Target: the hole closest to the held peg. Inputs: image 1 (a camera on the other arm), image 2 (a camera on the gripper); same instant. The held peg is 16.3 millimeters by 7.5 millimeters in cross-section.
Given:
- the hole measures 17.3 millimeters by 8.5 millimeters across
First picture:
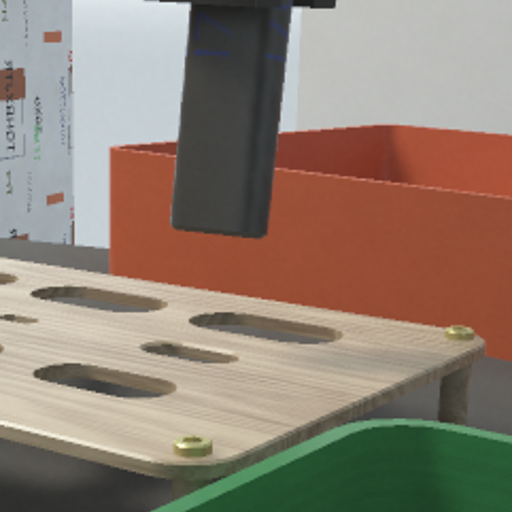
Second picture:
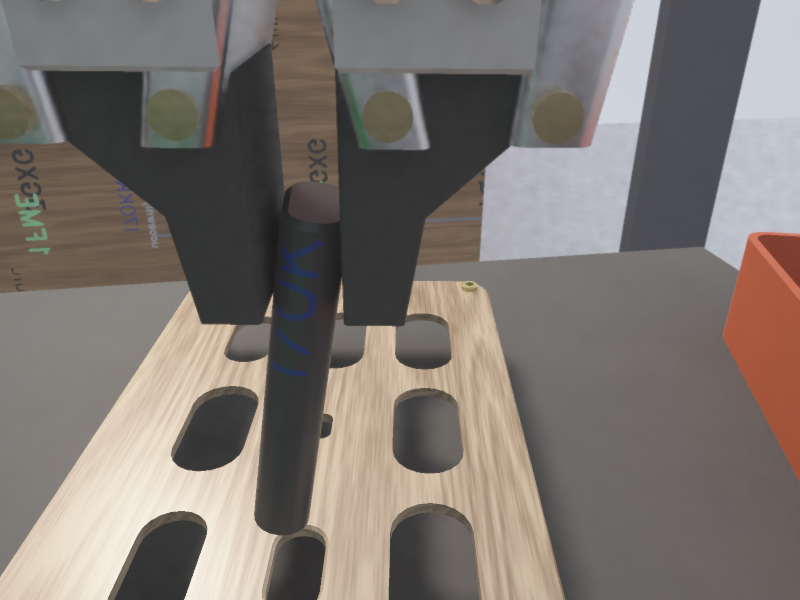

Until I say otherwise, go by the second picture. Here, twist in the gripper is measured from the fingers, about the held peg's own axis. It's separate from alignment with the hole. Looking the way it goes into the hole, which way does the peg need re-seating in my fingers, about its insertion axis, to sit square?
Clockwise
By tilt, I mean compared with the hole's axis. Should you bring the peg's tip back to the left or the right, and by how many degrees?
The right, 9°
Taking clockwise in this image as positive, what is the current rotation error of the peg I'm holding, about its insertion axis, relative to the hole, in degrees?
-6°
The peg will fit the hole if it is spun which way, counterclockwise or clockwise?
clockwise
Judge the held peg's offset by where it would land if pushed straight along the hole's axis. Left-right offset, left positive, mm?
1.0 mm
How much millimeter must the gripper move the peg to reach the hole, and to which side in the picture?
1.0 mm to the right
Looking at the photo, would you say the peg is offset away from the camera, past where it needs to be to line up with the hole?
No
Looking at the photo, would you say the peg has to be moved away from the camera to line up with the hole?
Yes
